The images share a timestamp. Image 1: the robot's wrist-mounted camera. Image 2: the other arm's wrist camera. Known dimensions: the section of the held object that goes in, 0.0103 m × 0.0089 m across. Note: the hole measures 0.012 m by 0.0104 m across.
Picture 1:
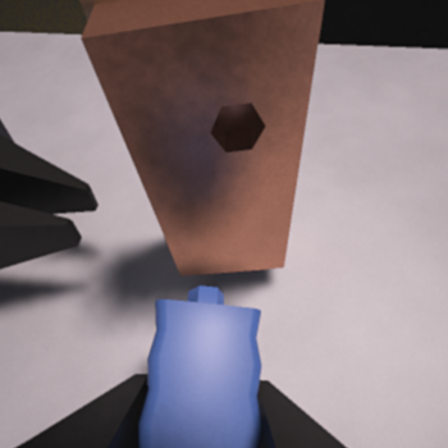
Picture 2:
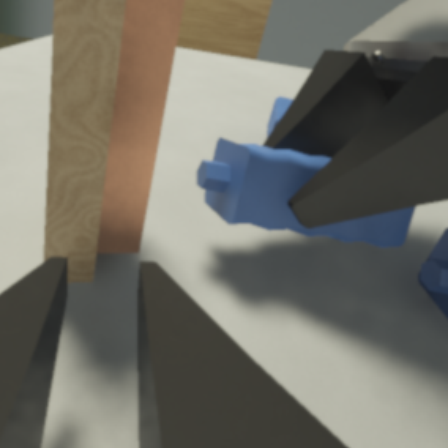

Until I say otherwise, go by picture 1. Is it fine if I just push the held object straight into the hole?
No. Tilt the held object's rear end 4° right and 6° closer to the camera, pivoting on its tip. Turn it 15° counterclockwise, as seen from its rear end. Move the held object 9.1 mm right and 35.0 mm closer to the camera. Then slide it straight in.
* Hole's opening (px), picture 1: (237, 129)
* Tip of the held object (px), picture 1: (206, 292)
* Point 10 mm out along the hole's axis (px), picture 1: (240, 160)
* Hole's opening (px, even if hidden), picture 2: (150, 54)
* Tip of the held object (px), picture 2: (201, 174)
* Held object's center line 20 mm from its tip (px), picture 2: (257, 183)
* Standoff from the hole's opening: 20.1 mm
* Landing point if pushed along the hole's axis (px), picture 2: (141, 171)
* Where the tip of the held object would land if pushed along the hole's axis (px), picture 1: (206, 237)
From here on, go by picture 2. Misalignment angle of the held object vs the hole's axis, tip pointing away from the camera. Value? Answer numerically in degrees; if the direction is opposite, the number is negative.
3
